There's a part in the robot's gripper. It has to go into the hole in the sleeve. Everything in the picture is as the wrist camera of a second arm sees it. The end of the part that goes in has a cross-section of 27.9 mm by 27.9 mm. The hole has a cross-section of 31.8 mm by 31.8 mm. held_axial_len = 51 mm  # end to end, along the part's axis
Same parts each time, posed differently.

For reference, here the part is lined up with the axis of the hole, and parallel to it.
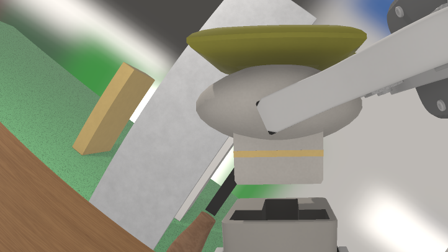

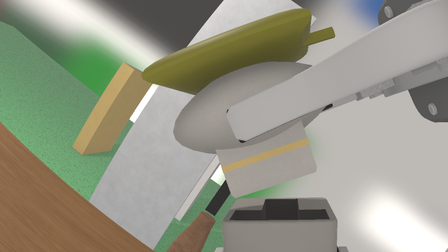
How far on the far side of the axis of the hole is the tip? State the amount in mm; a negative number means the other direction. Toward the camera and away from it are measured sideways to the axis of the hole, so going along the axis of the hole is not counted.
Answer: -2
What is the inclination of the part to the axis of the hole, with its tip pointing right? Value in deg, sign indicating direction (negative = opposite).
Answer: 18
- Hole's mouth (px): (280, 208)
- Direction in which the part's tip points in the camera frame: [0.32, 0.94, 0.10]
